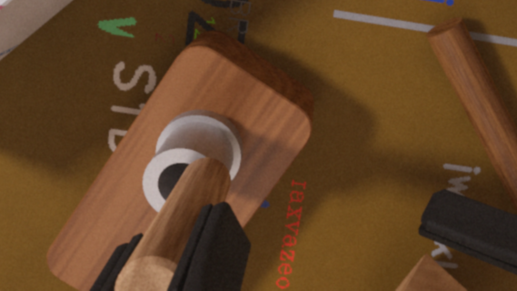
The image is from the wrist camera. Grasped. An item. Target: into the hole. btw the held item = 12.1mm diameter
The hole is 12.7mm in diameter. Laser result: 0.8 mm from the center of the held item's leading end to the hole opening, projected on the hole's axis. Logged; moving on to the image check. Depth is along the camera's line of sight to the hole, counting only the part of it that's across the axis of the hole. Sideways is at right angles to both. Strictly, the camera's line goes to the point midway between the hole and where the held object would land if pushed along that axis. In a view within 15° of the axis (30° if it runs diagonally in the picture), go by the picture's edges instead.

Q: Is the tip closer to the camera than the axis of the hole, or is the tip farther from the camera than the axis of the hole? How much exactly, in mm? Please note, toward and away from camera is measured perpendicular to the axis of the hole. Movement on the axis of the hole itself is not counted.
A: 4.9 mm closer

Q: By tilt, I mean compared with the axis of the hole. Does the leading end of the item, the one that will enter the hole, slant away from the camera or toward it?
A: away

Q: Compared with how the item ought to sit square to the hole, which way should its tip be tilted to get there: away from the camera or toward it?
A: Toward it

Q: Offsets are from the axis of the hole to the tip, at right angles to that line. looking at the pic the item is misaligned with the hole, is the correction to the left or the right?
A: to the left

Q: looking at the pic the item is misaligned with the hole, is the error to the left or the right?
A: to the right
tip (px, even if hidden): [207, 179]
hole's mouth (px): [182, 185]
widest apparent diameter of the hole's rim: 50 px
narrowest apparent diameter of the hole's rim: 45 px
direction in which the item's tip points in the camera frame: [-0.05, -0.11, 0.99]
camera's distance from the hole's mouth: 16.3 cm
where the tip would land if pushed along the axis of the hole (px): [208, 178]
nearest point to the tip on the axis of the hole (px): [181, 186]
